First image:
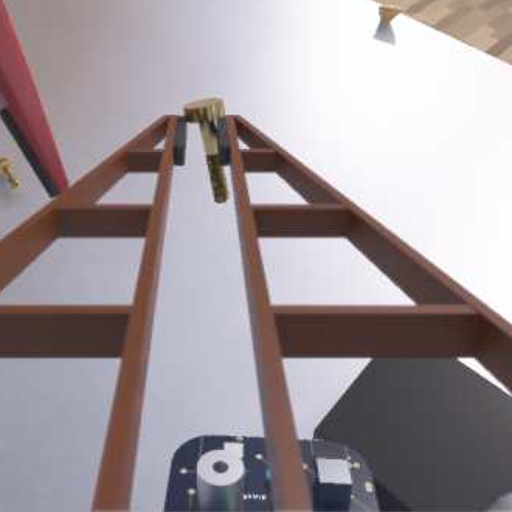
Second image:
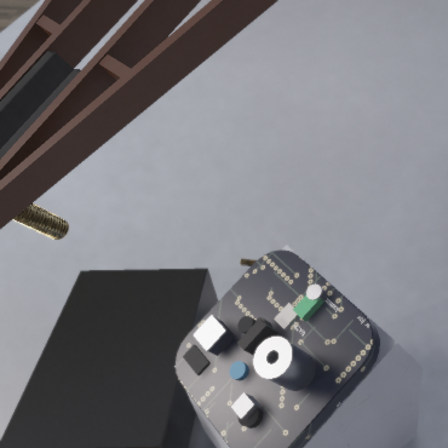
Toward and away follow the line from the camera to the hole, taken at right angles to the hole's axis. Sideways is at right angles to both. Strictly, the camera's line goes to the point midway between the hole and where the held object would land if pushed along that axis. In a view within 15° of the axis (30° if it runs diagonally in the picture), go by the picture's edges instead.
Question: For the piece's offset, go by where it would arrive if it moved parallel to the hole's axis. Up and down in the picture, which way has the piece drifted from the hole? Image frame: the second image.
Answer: Up
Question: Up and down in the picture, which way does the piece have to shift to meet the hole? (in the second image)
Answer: Down
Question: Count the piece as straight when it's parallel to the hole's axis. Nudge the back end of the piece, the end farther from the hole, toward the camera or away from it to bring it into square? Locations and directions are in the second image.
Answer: Away from it
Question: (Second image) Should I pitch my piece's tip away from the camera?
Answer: No.
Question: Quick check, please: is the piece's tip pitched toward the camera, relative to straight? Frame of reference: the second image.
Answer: No
